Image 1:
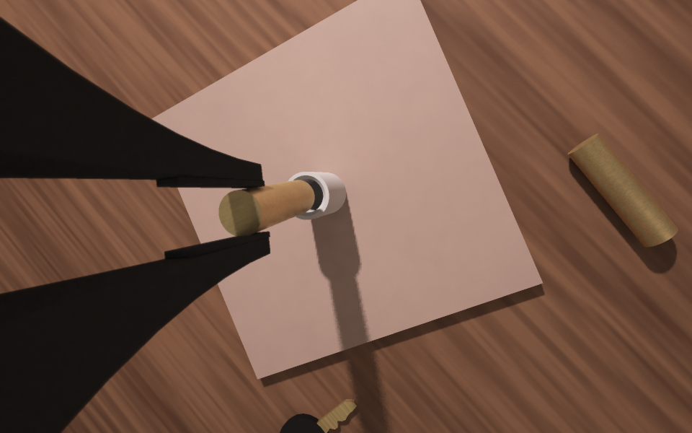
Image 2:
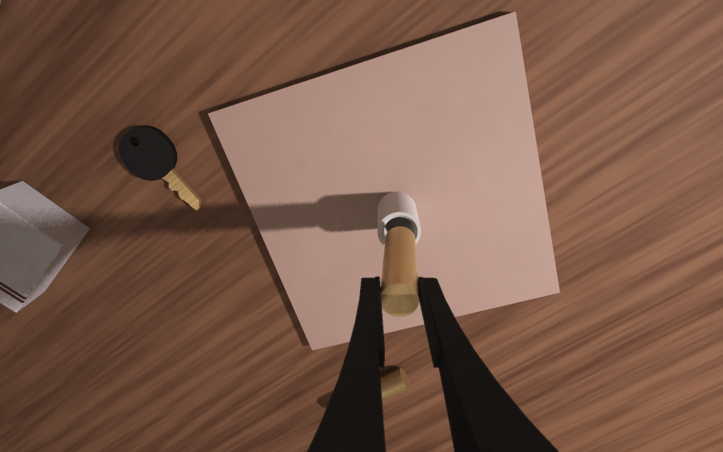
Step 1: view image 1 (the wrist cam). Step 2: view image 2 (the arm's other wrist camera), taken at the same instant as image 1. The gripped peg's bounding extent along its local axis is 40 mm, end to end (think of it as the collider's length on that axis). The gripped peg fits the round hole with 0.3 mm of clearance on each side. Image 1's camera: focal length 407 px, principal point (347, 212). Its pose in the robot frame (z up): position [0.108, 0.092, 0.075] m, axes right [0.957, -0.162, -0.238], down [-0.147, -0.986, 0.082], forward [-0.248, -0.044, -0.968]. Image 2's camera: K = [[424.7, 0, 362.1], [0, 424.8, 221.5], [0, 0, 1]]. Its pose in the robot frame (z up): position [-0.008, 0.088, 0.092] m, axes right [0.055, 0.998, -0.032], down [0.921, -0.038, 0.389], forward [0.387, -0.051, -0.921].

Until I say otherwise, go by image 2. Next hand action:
Swing the gripped peg's tail end 3° right, pivoting on its tip. Then push it straight in.
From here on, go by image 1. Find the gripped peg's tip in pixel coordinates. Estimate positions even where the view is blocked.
(298, 196)
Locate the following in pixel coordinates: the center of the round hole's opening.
(305, 195)
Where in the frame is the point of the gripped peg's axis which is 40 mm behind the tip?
(240, 213)
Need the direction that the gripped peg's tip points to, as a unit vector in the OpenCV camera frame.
[0.23, -0.14, 0.96]
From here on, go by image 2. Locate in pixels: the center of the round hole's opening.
(399, 232)
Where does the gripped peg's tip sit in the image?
(400, 240)
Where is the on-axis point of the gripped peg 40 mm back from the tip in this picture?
(399, 300)
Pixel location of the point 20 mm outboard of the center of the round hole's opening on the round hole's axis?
(402, 256)
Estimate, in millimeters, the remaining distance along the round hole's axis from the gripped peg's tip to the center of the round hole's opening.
7.1 mm
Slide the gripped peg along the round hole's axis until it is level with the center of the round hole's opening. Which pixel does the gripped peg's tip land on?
(399, 232)
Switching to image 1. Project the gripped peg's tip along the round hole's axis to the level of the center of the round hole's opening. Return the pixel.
(305, 195)
